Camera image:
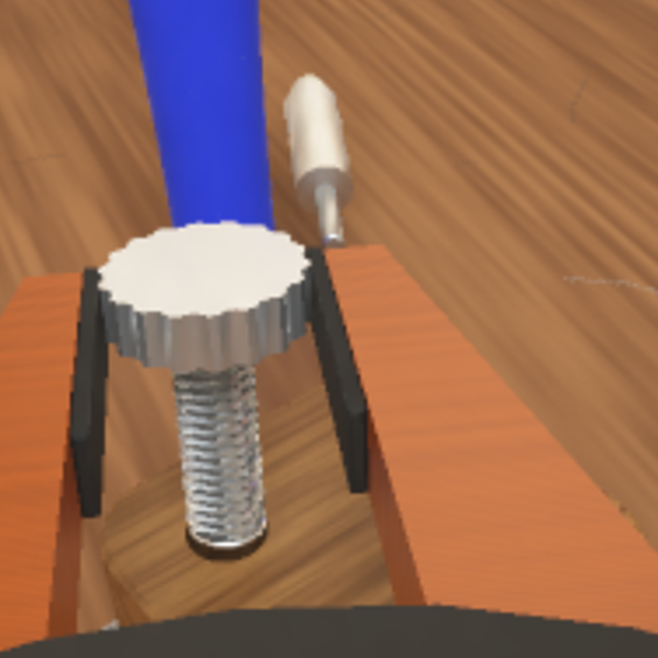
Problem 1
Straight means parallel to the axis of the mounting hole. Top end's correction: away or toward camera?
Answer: toward
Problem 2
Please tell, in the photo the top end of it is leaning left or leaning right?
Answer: right
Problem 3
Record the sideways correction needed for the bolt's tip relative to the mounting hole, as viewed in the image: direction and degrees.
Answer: Right, 2.8°
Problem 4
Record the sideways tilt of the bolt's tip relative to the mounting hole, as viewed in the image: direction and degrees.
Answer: Left, 2.8°
